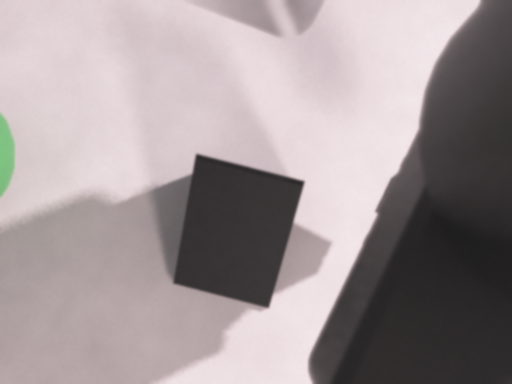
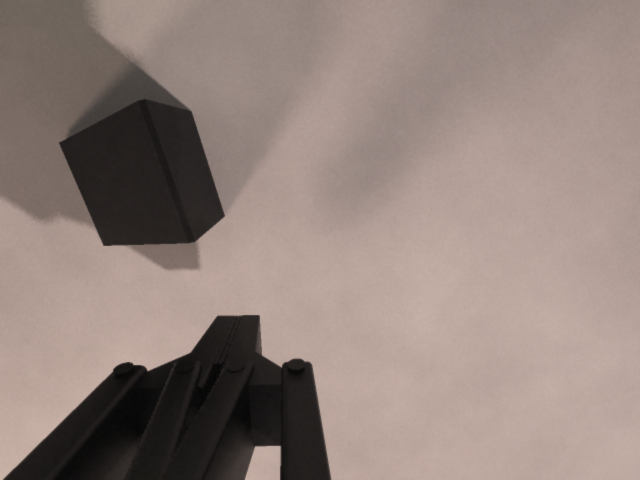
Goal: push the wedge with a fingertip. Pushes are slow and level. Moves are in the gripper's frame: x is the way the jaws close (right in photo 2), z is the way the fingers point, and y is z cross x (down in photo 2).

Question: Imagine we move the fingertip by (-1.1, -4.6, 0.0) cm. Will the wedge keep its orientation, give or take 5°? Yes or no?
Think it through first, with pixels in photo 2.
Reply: The push goes from (240, 339) to (193, 210).
In photo 2, it goes mostly up.
The center of mass is at (150, 180). Projected to the push's height, it's at (123, 186).
The push's line passes right of the center of mass.
Pushing up, right of the center of mass, turns it counterclockwise.
Answer: No

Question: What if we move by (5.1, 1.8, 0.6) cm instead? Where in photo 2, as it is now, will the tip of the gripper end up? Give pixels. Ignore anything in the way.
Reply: (379, 369)

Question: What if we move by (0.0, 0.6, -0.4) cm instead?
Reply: (239, 362)
